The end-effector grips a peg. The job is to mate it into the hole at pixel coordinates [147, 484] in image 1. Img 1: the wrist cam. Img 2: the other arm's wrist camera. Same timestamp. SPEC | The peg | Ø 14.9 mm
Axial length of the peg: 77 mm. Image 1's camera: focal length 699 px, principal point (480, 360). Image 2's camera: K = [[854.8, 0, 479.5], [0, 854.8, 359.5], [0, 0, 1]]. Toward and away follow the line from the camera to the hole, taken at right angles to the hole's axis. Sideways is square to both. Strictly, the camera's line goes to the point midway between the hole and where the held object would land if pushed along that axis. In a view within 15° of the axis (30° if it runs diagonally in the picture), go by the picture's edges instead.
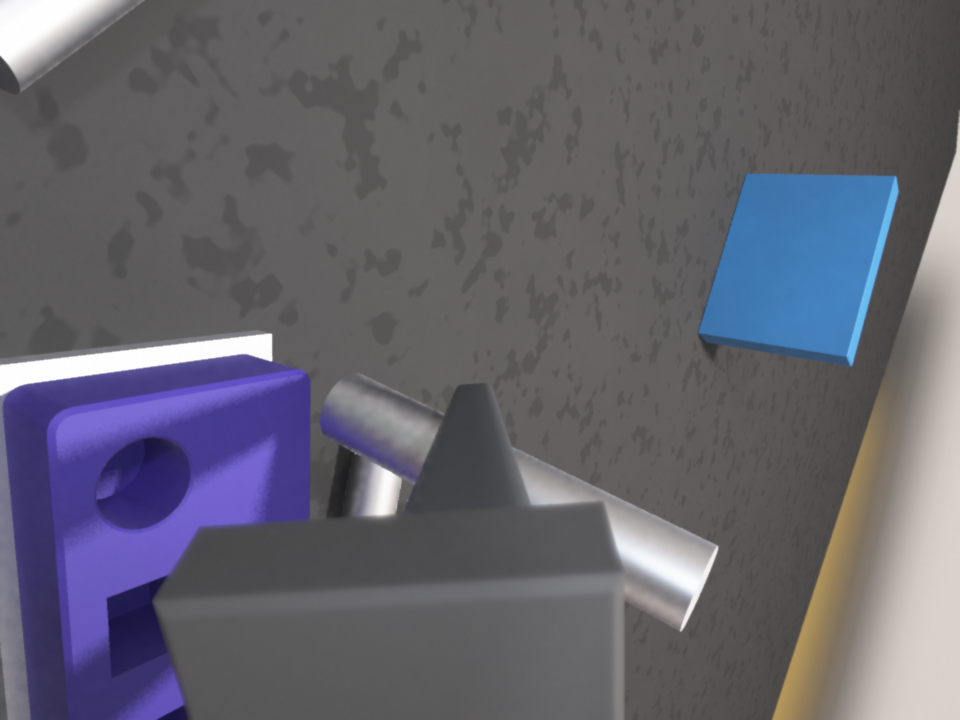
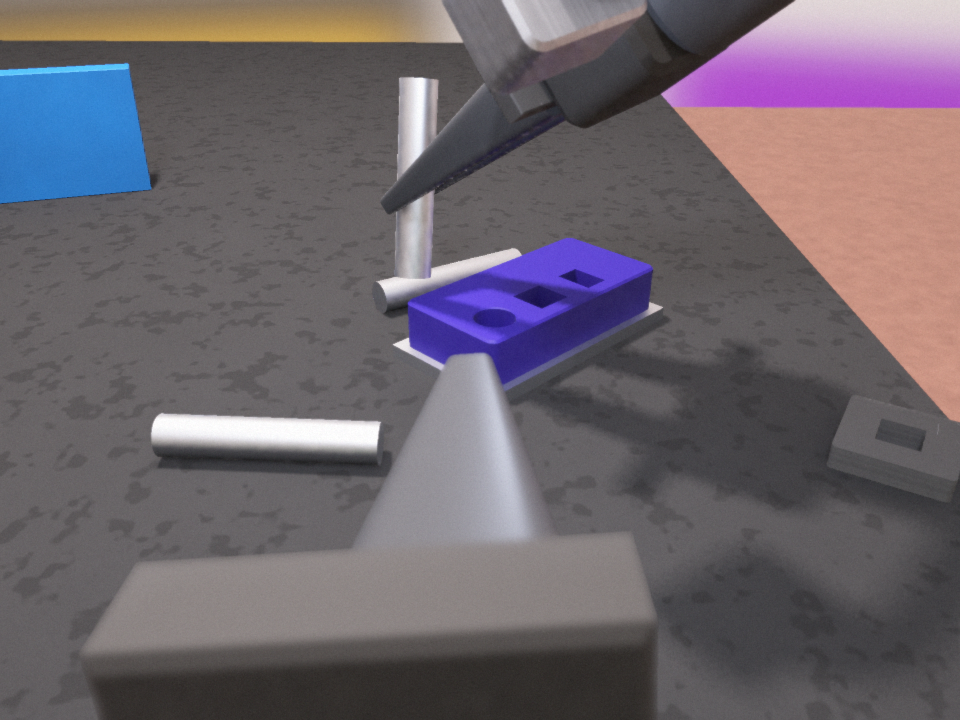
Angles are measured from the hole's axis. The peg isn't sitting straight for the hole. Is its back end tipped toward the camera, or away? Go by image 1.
Away

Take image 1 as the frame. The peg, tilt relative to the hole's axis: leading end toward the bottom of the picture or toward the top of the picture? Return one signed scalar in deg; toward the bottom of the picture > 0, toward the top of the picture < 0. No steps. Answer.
-6

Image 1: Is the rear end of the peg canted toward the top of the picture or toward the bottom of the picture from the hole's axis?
Down

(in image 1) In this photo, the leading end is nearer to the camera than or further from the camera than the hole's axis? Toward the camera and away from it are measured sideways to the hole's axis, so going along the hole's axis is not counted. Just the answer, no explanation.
Further

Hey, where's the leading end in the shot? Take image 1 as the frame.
(345, 406)

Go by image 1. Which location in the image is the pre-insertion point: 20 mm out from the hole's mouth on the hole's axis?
(208, 520)

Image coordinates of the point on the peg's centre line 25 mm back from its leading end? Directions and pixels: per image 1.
(442, 455)

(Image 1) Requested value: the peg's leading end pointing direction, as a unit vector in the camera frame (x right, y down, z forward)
[-0.83, -0.35, 0.43]

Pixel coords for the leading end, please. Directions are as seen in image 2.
(412, 275)

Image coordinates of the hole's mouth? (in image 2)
(494, 317)

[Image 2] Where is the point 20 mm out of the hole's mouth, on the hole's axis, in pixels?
(495, 270)

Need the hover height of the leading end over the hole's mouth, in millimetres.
8

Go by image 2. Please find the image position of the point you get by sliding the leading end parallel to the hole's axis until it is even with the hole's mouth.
(413, 294)

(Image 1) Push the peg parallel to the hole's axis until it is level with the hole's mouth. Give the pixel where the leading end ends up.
(320, 398)

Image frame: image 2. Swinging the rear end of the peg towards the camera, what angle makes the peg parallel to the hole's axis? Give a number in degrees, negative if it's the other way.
14

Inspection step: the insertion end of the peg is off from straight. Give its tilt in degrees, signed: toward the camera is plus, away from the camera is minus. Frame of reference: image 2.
14°
